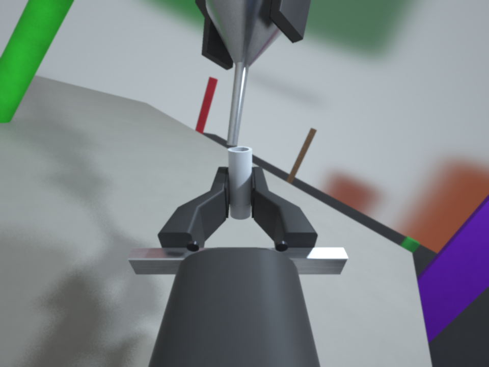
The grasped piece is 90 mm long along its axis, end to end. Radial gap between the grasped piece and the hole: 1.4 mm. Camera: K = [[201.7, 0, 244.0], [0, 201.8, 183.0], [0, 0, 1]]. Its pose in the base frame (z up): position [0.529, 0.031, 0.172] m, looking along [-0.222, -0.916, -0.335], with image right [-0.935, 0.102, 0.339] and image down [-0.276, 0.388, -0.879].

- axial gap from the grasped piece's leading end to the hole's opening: 1.5 mm
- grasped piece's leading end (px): [232, 144]
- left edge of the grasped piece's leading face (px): [226, 144]

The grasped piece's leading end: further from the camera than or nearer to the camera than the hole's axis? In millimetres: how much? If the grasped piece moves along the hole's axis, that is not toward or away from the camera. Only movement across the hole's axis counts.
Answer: Unclear from this view: somewhere between 3.0 mm nearer and 9.0 mm further. I'd look again from closer, or from another side.

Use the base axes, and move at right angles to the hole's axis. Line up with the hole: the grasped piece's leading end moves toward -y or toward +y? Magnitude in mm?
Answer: Unclear from this view: probably between 3.0 mm -y and 7.0 mm +y. A closer look or another angle would help.

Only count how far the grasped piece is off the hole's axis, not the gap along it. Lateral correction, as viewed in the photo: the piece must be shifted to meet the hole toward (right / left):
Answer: Right

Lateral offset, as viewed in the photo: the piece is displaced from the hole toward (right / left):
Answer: Left
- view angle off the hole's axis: 77°

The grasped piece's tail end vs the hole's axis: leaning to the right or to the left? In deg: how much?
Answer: right, 8°

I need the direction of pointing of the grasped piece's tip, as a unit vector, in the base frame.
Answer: [-0.16, 0.33, -0.93]

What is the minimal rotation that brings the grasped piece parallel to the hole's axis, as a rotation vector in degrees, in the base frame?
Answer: [-18, 10, 7]

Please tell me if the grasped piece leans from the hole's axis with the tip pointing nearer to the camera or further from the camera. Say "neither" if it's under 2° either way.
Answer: nearer

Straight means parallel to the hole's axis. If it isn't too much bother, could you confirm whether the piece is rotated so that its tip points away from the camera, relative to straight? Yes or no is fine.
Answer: No
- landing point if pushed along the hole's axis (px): [232, 147]
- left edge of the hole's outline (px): [230, 149]
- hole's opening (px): [239, 149]
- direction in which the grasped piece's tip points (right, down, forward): [-0.13, 0.99, 0.05]
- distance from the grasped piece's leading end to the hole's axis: 7.3 mm
